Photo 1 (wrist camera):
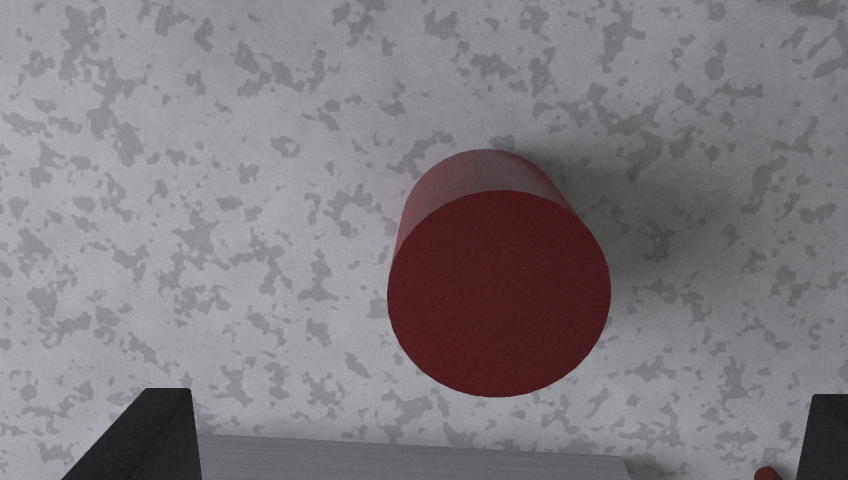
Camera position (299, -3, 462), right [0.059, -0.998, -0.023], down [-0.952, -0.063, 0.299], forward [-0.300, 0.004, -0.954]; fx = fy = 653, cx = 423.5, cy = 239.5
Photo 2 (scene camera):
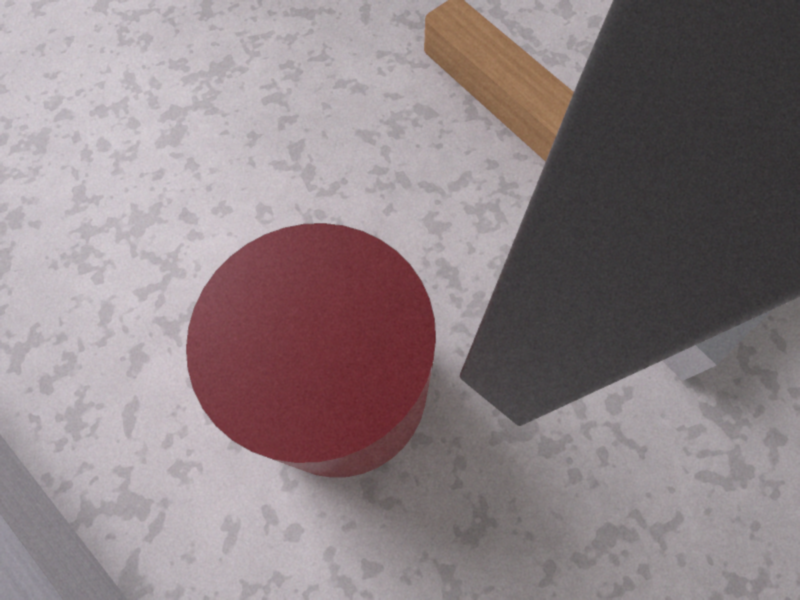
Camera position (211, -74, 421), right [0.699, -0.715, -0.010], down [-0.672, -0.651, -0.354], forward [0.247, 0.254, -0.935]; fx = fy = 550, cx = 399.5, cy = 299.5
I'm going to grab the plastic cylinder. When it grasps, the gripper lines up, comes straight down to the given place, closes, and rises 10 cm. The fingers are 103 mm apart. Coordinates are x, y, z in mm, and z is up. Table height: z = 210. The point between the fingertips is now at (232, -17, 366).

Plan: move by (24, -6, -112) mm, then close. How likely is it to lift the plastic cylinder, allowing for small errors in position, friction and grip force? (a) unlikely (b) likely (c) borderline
c

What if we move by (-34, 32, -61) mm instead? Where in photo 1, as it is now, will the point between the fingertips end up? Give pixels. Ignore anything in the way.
(350, 412)
